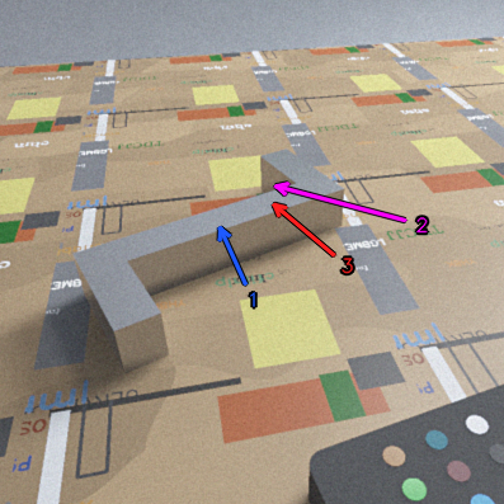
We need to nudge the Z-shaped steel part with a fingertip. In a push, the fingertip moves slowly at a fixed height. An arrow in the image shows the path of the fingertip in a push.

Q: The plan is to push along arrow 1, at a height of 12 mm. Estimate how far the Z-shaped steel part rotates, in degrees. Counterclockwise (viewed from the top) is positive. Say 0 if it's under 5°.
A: 0
